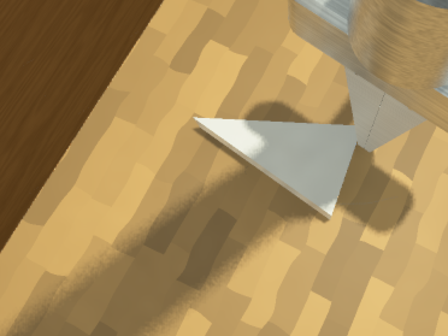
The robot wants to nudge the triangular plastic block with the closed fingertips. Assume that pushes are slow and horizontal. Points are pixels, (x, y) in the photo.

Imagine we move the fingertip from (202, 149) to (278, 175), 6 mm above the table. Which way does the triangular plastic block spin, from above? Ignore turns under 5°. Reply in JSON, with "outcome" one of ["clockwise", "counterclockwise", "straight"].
{"outcome": "straight"}
